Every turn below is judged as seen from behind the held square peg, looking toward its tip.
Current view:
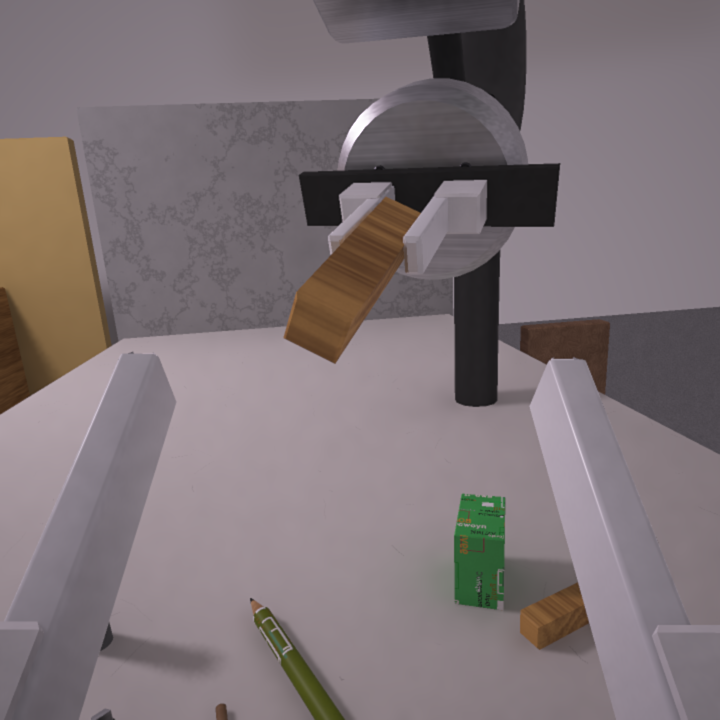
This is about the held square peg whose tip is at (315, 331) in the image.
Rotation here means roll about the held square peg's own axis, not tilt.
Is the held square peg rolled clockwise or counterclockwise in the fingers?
counterclockwise

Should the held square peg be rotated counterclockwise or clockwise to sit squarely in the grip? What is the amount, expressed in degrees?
clockwise, 26°
